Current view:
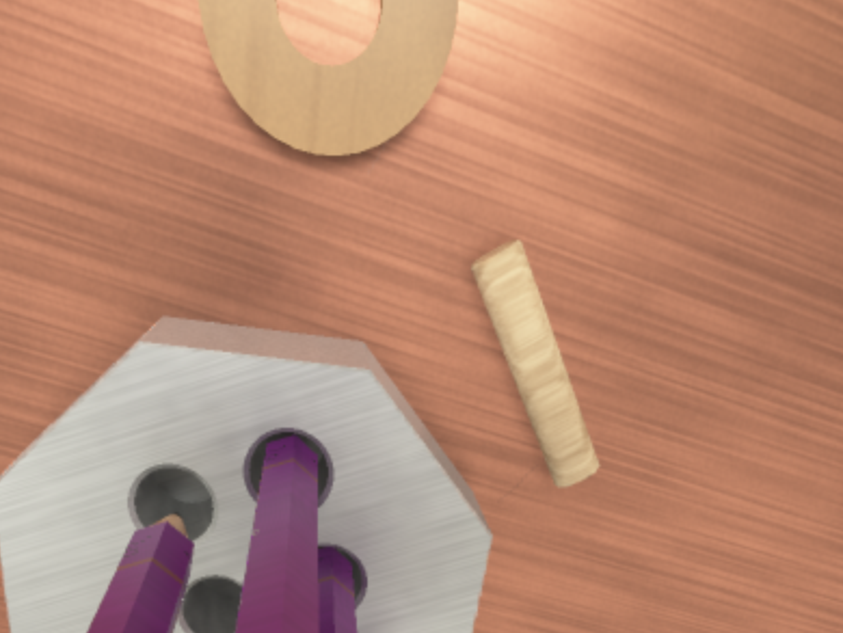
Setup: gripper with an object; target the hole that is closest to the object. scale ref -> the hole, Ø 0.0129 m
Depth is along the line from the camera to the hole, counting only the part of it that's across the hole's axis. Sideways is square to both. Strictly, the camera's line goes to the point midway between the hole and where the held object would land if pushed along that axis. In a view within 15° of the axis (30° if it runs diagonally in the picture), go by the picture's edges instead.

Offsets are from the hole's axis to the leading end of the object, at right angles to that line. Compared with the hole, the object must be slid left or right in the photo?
Left
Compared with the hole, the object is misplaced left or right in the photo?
Right
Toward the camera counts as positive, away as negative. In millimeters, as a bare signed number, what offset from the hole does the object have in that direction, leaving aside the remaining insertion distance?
0.9
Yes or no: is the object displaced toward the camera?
Yes
